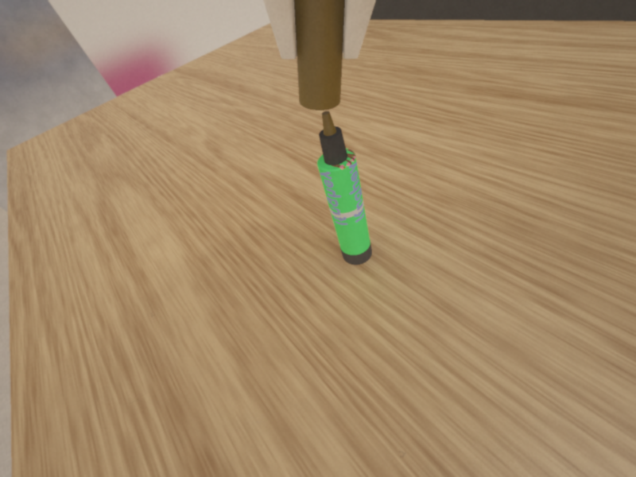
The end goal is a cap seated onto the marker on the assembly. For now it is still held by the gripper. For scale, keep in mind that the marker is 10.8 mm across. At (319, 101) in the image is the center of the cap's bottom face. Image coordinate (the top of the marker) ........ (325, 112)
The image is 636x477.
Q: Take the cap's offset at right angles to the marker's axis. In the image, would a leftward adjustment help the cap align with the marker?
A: No
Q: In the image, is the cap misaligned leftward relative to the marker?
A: Yes
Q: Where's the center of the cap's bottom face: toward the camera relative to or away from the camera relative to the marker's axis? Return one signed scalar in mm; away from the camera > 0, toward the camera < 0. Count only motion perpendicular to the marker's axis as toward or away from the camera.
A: -2.7
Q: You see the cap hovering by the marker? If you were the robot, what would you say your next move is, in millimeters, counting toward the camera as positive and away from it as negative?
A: -2.7 mm
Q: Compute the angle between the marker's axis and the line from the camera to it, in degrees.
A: 65°
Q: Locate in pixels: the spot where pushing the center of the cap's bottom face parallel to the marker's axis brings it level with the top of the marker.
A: (323, 116)
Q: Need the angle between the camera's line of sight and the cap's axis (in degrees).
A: 67°
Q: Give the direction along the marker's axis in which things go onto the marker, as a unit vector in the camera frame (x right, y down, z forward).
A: [0.23, 0.66, 0.72]
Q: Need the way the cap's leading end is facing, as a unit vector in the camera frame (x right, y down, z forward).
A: [0.01, 0.68, 0.73]
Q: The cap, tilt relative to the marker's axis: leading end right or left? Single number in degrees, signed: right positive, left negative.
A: -13
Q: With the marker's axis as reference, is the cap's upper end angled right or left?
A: right
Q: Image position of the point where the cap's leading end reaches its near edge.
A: (321, 110)
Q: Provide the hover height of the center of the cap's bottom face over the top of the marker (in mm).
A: 5.9 mm
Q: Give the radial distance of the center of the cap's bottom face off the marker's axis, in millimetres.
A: 2.9 mm
